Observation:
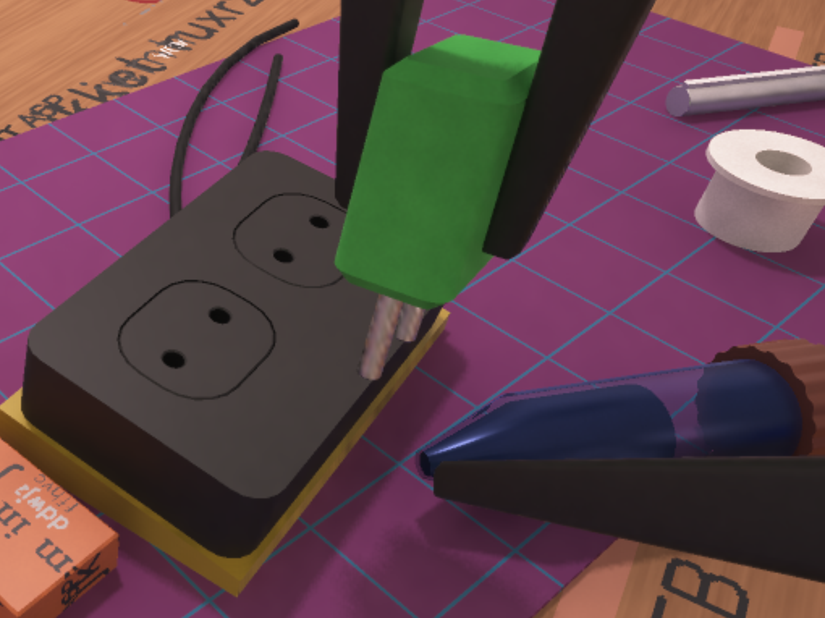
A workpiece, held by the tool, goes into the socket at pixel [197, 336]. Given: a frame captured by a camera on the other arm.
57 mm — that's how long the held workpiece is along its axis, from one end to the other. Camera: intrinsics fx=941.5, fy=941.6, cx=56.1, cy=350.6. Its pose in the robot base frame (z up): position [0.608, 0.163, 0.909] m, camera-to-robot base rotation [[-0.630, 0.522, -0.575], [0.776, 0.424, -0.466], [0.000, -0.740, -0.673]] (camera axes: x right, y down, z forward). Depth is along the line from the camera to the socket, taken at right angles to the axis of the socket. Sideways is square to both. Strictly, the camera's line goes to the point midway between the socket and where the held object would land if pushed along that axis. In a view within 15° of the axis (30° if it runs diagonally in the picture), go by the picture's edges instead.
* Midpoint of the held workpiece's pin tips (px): x=386, y=355
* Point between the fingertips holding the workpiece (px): x=426, y=226
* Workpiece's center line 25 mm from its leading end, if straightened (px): x=437, y=258
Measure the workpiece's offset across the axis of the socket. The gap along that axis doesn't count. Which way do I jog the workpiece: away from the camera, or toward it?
away
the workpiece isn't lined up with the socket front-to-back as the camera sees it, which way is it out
forward, toward the camera
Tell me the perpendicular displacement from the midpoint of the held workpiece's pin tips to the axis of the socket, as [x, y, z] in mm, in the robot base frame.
[1.1, -37.6, 4.7]
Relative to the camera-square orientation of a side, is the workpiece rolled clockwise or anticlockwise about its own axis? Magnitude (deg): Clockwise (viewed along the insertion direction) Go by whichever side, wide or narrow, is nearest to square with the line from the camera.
13° clockwise
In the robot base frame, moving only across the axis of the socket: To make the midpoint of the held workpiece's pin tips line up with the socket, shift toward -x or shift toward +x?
+x
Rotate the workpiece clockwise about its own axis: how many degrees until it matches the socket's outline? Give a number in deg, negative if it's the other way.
0
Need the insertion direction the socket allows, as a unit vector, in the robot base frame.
[0.00, -0.12, -0.99]
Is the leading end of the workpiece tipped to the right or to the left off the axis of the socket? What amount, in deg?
7° right
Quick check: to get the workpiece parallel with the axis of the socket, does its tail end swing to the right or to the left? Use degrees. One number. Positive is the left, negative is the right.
-7
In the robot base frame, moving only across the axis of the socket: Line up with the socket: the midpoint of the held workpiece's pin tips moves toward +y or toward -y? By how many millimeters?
38 mm -y
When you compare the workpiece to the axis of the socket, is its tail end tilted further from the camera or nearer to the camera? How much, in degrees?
14° further
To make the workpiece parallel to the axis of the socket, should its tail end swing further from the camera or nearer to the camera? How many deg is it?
14° nearer
